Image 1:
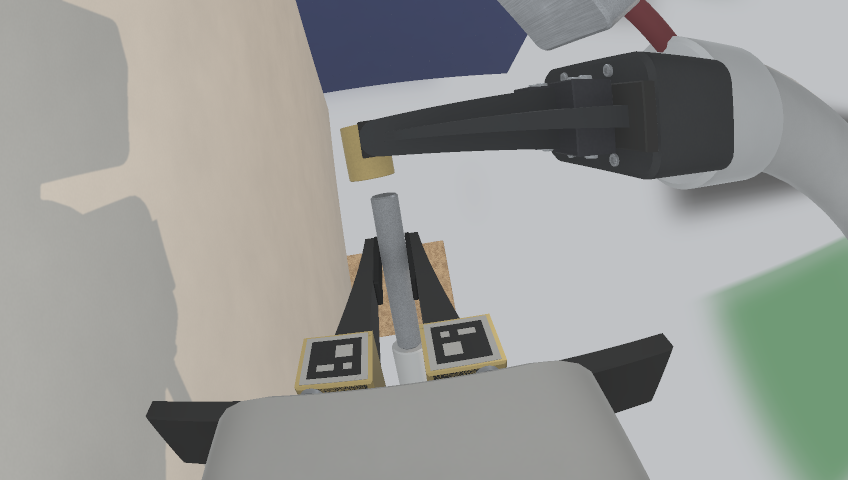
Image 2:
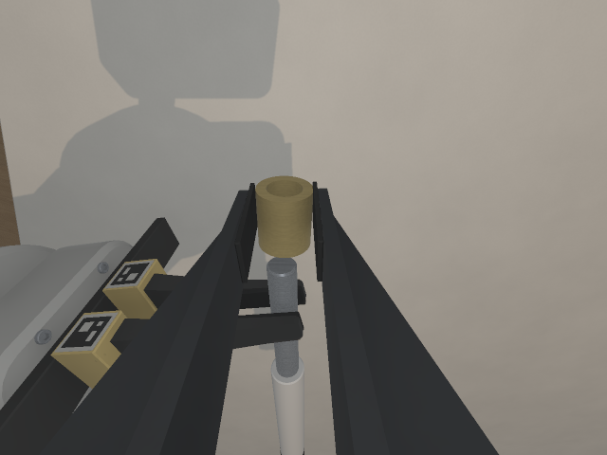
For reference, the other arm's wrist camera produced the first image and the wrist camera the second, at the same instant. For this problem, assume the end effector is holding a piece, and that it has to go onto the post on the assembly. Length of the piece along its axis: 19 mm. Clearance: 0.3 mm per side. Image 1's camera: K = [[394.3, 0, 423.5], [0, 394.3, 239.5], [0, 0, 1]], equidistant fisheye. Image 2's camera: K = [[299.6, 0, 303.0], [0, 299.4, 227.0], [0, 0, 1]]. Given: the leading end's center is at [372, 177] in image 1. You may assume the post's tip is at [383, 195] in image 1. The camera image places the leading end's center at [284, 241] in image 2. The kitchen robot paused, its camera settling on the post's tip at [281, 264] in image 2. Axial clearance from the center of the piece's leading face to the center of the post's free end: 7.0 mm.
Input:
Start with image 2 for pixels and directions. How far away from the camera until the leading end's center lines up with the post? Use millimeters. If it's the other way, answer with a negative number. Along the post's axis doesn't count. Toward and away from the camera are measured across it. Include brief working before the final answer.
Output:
Image 2: leading end at [284, 241], post at [281, 264]
Image 1: leading end at [372, 177], post at [383, 195]
Let g be the gap along the axis, d the offset away from image 2's camera, and s the offset to the right in image 2
s ≈ 1.4 mm
In image 2 it looks 7.2 mm out along the axis: 0.74 g + 0.68 d - 0.01 s = 7.2
In image 1 it looks -3.1 mm across the axis (right is positive): -0.99 d - 0.12 s = -3.1
Solving: g = 7.0 mm, d = 3.0 mm
Answer: -3.0
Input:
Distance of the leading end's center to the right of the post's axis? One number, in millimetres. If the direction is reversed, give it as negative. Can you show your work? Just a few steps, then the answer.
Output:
Leading end at [284, 241], post at [281, 264]
Gap along the axis ≈ 7.0 mm
Pushed straight on, it lands at [285, 258]
Its miss has a component of 4.2 px to the right
Scale that way ≈ 3.0 px/mm
Offset = 4.2 / 3.0 = 1.4 mm
Answer: 1.4
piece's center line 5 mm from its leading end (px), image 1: [369, 163]
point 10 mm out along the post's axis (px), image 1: [379, 168]
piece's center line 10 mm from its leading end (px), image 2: [284, 215]
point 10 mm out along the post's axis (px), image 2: [280, 240]
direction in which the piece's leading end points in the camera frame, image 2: [-0.03, 0.83, 0.56]
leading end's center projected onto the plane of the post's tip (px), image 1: [375, 195]
